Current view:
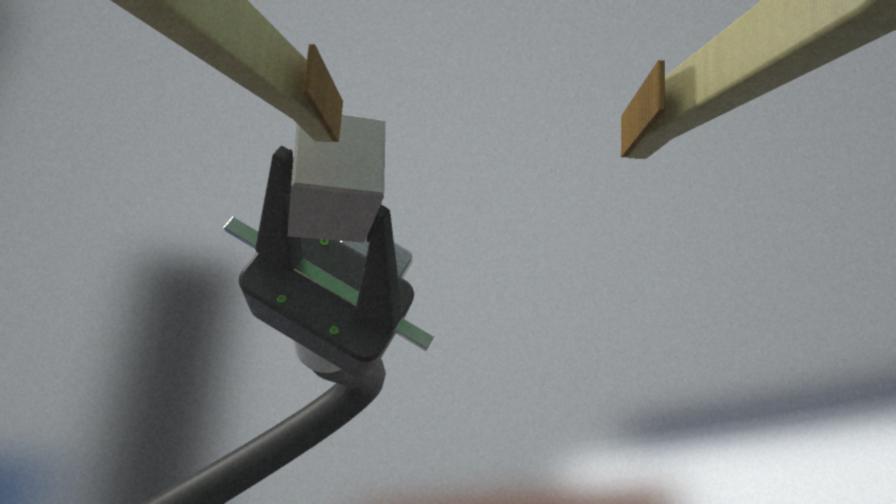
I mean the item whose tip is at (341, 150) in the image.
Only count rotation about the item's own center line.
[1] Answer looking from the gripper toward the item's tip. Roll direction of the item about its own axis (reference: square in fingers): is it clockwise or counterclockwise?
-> clockwise
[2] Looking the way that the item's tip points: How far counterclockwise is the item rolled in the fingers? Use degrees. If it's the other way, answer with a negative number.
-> -31
